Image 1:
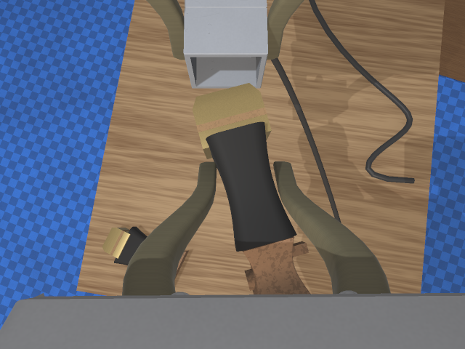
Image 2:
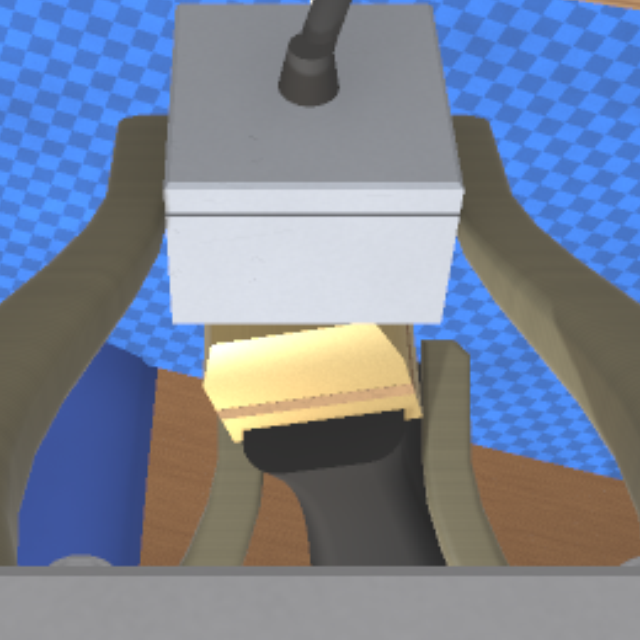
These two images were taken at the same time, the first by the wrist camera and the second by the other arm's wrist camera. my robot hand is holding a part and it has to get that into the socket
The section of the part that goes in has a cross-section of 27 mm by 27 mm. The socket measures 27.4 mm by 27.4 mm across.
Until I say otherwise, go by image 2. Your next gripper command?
Swing the part's tail end 14.7° to the left and 5.3° toward the viewer, pivoting on its leading end. Move the part 1 mm to the right and 2 mm toward the viewer. Then guide it straight in.
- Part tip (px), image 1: (223, 98)
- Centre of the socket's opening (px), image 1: (226, 73)
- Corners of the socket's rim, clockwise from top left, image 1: (190, 56), (261, 56), (256, 86), (196, 86)
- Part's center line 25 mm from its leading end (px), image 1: (239, 155)
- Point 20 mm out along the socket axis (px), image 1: (226, 118)
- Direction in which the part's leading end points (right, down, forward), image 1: [-0.27, -0.96, 0.10]
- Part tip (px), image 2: (289, 265)
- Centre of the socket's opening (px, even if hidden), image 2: (302, 227)
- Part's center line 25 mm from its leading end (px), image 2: (328, 361)
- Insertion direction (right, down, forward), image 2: [0.00, -0.72, -0.70]
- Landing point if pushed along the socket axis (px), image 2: (291, 214)
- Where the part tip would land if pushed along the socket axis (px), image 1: (223, 75)
